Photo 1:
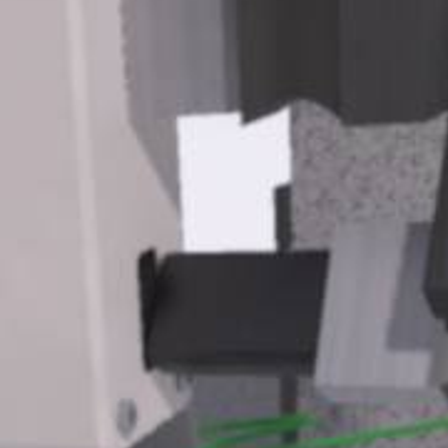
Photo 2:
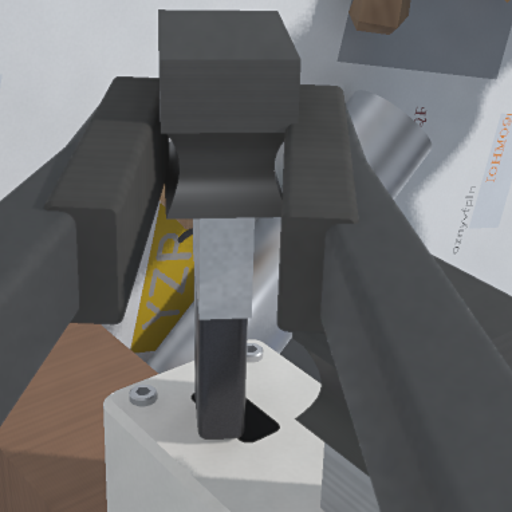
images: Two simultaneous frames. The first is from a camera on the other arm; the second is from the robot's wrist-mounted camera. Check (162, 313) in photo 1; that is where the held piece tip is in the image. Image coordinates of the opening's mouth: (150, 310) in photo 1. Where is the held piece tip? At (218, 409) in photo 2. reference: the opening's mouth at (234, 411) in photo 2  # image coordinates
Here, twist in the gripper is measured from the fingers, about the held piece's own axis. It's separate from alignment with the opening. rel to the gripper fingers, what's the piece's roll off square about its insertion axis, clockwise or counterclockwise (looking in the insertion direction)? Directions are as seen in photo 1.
counterclockwise

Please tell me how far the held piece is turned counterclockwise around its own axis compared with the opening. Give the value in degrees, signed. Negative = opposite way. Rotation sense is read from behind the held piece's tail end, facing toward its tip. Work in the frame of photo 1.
-32

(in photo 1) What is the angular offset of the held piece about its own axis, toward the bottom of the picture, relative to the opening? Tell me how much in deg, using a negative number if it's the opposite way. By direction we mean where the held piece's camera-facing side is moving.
-32

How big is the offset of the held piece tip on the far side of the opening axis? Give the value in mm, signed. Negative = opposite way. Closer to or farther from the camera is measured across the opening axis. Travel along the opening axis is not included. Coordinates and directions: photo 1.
2.5
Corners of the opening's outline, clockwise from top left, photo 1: (135, 254), (156, 244), (163, 362), (143, 376)
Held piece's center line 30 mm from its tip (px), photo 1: (392, 313)
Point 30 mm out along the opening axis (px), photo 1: (381, 309)
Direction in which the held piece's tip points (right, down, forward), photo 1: [-0.87, -0.06, 0.49]
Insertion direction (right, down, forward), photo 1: [-0.87, -0.06, 0.49]
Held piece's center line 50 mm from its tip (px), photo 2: (223, 103)
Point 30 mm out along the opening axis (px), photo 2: (238, 238)
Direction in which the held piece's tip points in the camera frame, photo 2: [-0.04, 0.92, 0.39]
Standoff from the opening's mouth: 0.8 mm
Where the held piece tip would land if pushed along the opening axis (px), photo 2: (218, 413)
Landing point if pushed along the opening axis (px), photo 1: (156, 313)

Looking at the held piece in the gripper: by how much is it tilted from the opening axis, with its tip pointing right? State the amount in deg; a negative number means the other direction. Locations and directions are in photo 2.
0
